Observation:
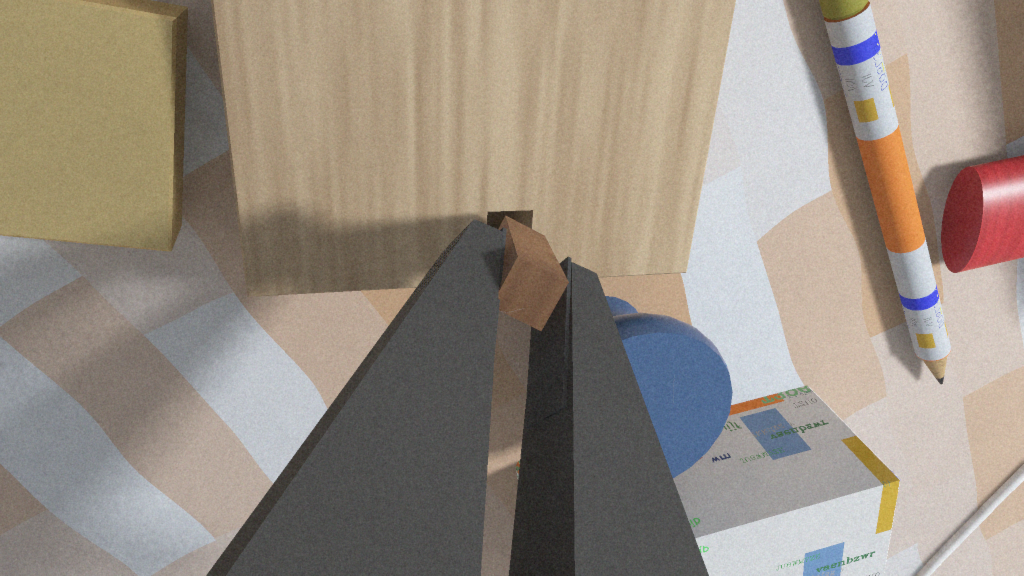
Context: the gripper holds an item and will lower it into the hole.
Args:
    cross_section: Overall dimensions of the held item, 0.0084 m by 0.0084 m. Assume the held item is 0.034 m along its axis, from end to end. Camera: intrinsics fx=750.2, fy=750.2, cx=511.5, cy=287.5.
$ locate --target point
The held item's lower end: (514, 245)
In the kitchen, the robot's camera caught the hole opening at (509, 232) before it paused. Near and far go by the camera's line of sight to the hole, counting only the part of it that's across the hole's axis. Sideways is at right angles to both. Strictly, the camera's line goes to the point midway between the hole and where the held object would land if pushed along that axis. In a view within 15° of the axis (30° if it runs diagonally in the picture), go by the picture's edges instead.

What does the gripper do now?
Tilt the item's tail end 3 degrees right and 15 degrees farther from the camera, pivoting on its tip. Roll it 26 degrees counterclockwise, as seen from its tail end. Then slide it straight in.
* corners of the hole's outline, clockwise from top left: (487, 211), (533, 210), (530, 252), (485, 254)
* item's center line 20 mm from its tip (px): (522, 271)
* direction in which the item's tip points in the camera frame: [-0.06, -0.27, 0.96]
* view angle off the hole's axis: 27 degrees
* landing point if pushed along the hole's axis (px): (507, 232)
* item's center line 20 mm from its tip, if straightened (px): (542, 295)
